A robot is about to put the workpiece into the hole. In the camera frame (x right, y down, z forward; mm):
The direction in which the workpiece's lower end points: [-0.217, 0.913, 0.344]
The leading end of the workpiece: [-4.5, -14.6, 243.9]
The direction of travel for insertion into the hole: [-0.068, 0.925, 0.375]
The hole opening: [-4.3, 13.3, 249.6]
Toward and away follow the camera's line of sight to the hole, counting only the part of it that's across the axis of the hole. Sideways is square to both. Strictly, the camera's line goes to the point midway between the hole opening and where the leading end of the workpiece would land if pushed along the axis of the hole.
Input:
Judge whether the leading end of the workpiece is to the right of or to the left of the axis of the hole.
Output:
left
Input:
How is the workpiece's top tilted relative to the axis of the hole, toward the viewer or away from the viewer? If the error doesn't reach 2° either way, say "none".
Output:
none
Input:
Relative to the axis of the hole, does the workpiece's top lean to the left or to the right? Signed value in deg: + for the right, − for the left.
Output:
8.6
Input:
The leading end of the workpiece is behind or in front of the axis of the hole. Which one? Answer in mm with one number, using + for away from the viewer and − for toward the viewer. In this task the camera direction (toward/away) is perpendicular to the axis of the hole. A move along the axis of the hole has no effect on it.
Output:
5
